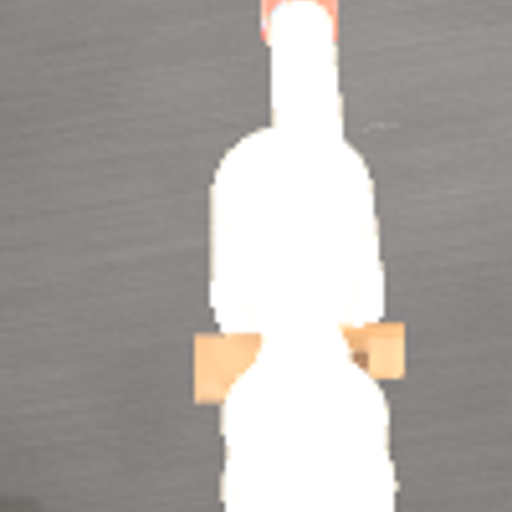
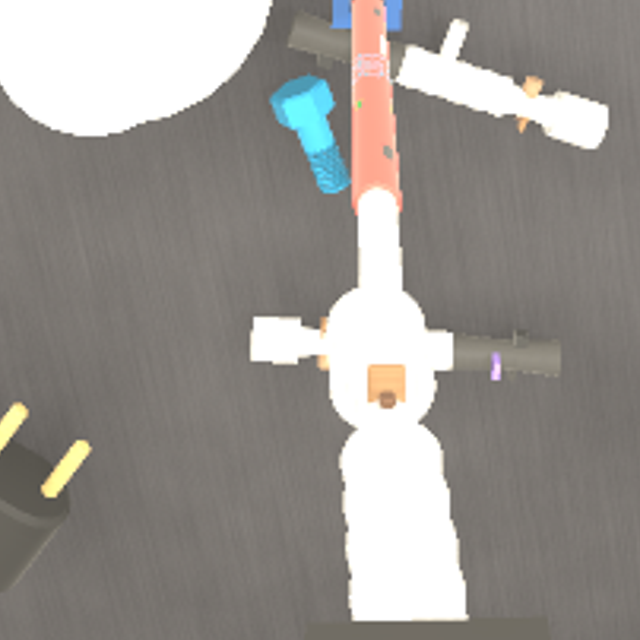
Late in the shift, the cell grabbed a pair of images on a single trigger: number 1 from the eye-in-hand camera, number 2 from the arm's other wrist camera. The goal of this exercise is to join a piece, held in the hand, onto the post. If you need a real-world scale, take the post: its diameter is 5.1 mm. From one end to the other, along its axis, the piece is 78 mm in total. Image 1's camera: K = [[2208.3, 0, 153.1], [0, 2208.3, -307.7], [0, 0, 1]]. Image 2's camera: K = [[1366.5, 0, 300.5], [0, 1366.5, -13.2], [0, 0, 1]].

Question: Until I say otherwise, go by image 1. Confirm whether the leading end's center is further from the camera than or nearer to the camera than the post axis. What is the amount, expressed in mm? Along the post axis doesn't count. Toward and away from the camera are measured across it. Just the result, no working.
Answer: Nearer, 1 mm

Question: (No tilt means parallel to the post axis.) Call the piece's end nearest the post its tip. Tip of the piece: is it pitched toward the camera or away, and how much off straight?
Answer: Toward, 2.5°

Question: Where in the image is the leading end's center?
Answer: [292, 192]

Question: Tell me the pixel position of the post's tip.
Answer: [309, 150]

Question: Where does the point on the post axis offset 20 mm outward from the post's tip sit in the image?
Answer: [320, 307]

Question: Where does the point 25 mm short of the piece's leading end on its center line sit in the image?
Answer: [305, 427]

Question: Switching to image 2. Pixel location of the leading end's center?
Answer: [375, 326]

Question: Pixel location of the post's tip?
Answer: [381, 283]

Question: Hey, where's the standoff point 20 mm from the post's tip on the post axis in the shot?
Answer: [385, 381]

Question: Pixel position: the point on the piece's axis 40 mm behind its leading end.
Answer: [405, 577]

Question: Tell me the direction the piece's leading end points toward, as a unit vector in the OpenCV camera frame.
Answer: [-0.01, -0.30, 0.95]

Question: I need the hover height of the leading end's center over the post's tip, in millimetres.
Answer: 7 mm

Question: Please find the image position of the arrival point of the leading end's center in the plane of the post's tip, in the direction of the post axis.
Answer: [374, 293]

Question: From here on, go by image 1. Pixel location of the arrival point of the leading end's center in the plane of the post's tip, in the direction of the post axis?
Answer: [289, 141]
